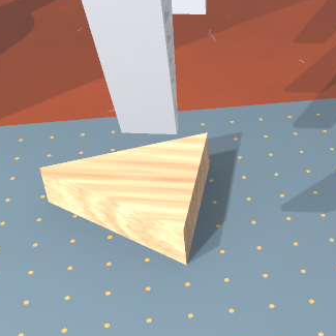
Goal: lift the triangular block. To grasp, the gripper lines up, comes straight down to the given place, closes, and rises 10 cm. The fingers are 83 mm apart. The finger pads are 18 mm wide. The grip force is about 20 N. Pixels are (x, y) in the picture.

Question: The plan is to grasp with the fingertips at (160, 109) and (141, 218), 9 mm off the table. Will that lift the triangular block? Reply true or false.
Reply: false
